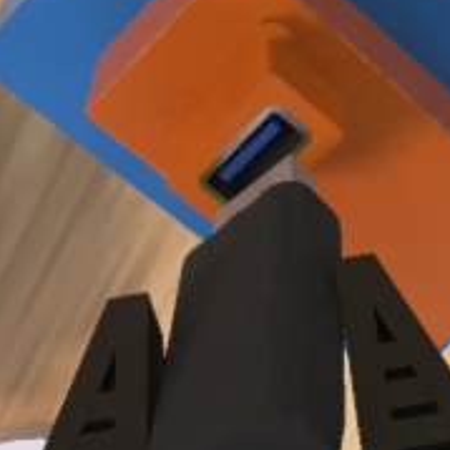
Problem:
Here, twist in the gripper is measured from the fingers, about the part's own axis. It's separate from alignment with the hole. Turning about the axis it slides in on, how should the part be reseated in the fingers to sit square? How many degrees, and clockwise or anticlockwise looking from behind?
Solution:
32 degrees clockwise
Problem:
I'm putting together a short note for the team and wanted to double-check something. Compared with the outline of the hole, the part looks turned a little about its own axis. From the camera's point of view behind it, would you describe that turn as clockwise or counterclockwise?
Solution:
Clockwise
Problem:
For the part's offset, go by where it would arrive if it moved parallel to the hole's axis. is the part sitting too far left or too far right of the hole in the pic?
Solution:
too far right
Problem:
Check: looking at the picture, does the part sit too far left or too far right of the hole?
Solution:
Too far right
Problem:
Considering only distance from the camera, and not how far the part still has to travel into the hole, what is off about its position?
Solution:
It is too far from the camera
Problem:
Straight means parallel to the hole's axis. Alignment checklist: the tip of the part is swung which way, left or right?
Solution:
right
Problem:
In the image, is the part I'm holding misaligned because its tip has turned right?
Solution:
Yes
